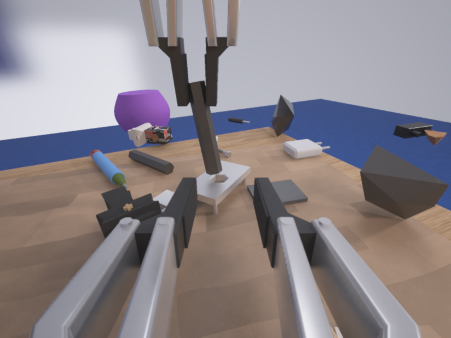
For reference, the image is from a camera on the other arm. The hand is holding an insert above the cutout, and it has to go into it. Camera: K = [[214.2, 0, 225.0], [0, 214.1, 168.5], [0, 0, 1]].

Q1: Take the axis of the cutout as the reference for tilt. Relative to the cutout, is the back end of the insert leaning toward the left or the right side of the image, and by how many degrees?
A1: Toward the left side, 7 degrees
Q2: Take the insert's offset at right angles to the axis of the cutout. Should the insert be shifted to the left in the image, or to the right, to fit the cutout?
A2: It should be shifted to the right.
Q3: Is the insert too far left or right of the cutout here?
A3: left
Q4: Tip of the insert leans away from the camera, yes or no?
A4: No
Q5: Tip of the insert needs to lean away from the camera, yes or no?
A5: Yes
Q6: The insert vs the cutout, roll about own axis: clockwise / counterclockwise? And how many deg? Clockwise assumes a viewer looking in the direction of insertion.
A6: Hard to tell from this view: probably between 1° clockwise and 28° counterclockwise. I'd look again from closer, or from another side.
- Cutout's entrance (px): (219, 178)
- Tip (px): (214, 171)
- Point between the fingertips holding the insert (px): (198, 104)
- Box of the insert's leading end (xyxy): [206, 168, 222, 175]
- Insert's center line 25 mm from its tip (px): (209, 148)
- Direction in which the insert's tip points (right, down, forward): [0.18, 0.92, 0.34]
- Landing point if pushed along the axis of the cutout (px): (214, 178)
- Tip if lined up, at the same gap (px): (218, 171)
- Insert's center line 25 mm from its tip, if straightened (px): (212, 148)
